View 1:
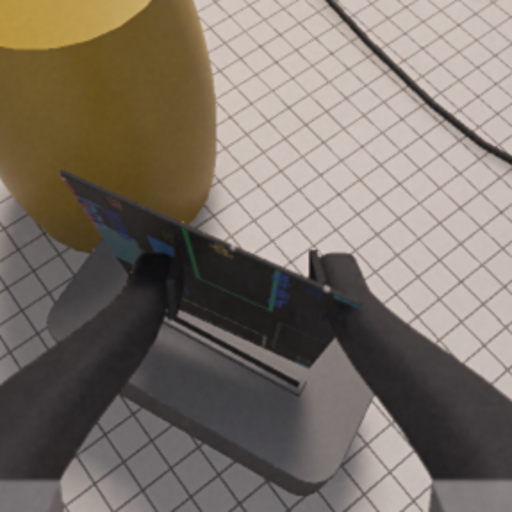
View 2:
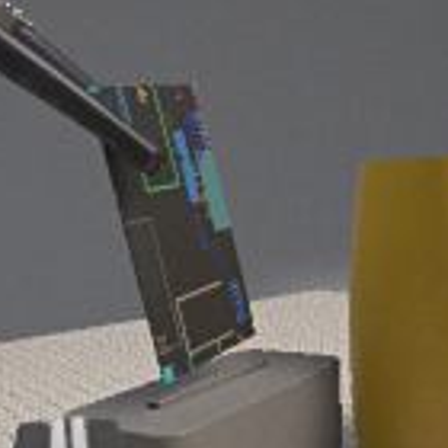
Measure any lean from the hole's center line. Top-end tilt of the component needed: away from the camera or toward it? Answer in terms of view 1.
The top end needs tilting 9° away from the camera.
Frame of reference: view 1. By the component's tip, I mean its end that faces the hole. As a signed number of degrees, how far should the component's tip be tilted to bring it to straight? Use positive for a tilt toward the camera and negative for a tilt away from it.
+9°
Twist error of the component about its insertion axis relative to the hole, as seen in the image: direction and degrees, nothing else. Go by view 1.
counterclockwise 4°
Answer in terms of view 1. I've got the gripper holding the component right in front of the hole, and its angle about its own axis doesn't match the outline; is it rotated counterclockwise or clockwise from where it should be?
It's rotated 4° counterclockwise from where it should be.
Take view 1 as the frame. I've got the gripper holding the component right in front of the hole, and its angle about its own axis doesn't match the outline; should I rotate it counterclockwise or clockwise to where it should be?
Rotate it 4° clockwise.
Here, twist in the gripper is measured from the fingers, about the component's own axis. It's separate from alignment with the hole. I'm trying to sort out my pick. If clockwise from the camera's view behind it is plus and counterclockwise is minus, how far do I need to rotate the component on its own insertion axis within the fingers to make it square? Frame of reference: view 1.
-25°
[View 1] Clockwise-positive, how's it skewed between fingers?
+25°
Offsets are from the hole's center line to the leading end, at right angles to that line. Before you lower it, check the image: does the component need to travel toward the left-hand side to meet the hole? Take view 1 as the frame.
Yes
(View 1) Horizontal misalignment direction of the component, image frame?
right
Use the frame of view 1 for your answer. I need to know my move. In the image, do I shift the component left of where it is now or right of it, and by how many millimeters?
Left of it, 2 mm
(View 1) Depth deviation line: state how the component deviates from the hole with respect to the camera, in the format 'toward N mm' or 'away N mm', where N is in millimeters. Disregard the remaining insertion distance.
away 1 mm
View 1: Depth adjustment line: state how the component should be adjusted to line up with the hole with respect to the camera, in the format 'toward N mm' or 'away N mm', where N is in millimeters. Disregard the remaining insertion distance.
toward 1 mm
